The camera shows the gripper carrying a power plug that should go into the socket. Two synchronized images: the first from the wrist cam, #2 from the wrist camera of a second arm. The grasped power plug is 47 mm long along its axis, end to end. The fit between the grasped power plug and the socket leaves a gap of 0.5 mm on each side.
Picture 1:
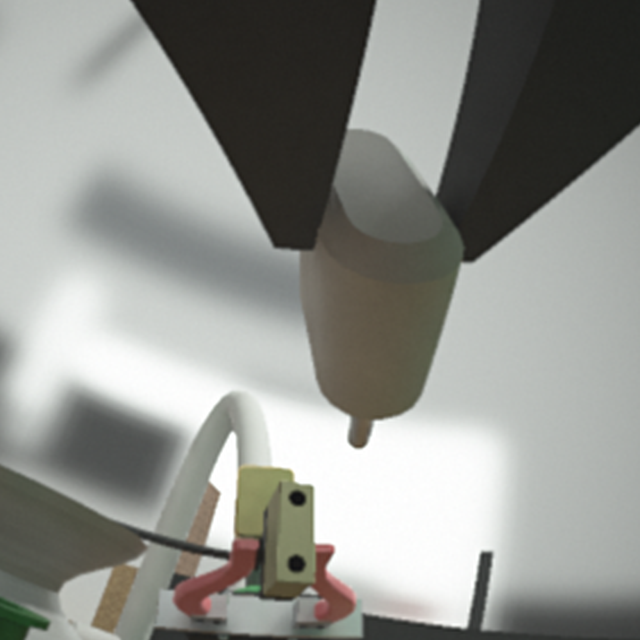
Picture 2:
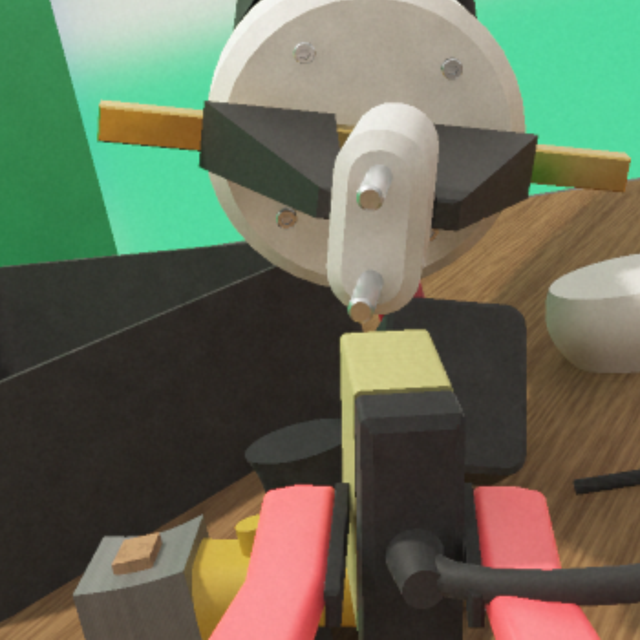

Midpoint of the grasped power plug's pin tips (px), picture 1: (349, 397)
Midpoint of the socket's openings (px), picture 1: (297, 530)
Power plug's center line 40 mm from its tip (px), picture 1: (370, 218)
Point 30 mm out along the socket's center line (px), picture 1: (332, 482)
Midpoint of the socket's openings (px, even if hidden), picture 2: (385, 445)
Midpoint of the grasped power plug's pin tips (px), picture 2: (365, 256)
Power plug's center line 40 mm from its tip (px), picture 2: (389, 192)
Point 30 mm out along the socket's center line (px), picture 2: (360, 349)
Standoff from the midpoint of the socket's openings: 52 mm
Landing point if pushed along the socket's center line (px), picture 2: (411, 388)
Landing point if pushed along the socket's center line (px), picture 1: (286, 505)
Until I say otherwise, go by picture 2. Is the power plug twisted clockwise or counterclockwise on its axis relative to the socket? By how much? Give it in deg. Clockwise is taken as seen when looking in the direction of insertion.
Counterclockwise, 5.1°
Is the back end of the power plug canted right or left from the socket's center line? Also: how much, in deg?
Right, 12.5°
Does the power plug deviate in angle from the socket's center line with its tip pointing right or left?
Left
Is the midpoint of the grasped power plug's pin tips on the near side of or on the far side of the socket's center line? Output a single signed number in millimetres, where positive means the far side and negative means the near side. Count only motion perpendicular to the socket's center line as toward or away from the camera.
-6
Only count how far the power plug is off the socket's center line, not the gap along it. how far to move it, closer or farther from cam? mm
farther, 6 mm
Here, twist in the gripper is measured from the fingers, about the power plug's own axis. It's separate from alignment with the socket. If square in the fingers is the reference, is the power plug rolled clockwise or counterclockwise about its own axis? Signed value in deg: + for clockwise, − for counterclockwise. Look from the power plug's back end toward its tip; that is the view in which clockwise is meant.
2.5
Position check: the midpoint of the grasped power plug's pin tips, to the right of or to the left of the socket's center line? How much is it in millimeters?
Right, 5 mm
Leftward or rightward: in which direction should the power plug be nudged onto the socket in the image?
Leftward
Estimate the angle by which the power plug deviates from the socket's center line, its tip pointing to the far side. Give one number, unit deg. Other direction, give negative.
-3.6
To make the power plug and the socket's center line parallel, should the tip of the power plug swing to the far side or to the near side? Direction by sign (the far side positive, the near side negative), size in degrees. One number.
3.6
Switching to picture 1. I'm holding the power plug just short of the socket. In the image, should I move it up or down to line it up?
down
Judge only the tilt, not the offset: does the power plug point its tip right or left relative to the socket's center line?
Right
